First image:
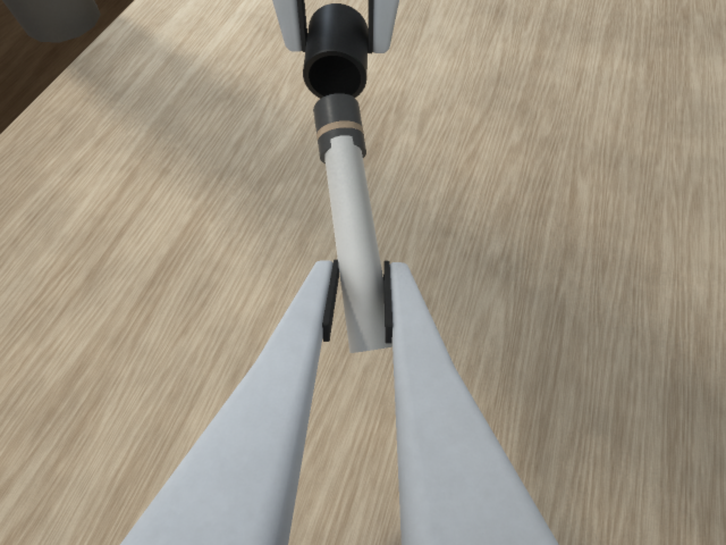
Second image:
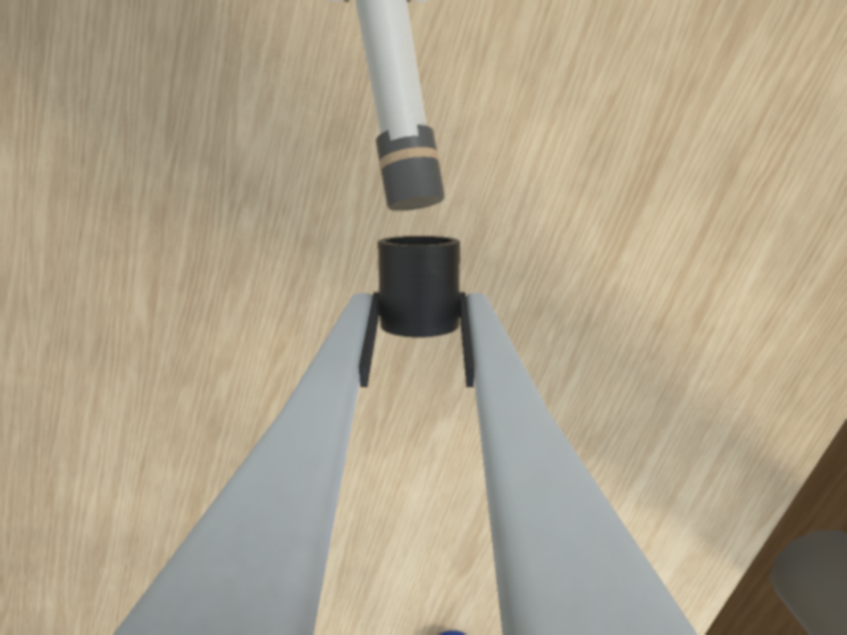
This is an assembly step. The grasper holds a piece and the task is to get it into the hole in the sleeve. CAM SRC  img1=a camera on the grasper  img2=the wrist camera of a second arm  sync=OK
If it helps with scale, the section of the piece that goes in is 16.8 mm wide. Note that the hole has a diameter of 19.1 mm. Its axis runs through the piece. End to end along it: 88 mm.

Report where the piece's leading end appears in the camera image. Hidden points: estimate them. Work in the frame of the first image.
(335, 106)

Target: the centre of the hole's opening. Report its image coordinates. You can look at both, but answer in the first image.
(334, 78)

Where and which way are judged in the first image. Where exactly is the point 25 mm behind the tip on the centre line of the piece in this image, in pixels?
(345, 171)

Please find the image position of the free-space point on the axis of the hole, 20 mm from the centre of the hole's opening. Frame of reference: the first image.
(331, 119)

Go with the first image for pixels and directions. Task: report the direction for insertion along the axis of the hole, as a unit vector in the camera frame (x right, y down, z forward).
[0.02, -0.90, 0.43]

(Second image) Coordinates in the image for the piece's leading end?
(416, 203)

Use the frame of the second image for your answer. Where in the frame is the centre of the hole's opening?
(419, 240)

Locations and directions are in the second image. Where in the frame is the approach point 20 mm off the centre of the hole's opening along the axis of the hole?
(418, 166)

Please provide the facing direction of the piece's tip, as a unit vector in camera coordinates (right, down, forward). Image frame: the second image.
[0.17, 0.98, 0.01]

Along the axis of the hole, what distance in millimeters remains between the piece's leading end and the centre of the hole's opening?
9.8 mm

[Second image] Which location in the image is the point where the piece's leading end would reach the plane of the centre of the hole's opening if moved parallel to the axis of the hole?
(416, 238)

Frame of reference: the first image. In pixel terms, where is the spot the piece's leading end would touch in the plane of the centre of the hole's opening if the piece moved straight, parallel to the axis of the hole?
(337, 86)

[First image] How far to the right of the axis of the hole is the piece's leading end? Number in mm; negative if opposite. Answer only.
1.2

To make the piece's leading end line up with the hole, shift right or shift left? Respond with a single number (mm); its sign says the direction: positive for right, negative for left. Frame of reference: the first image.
-1.2

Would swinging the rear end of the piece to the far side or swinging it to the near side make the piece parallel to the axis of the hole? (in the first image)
Near side

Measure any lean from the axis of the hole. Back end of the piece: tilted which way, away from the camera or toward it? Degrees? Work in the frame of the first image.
Away from the camera, 15°

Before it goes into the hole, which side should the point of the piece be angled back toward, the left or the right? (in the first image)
It should be angled back toward the right.

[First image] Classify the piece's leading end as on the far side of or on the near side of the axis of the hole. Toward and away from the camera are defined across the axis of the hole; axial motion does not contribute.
Far side

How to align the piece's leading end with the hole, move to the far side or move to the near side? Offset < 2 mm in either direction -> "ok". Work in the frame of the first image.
Near side

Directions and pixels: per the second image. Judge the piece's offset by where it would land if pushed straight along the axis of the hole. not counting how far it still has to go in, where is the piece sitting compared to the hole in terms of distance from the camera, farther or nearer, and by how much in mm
farther, 3.7 mm

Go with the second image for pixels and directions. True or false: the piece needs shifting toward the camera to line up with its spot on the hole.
True
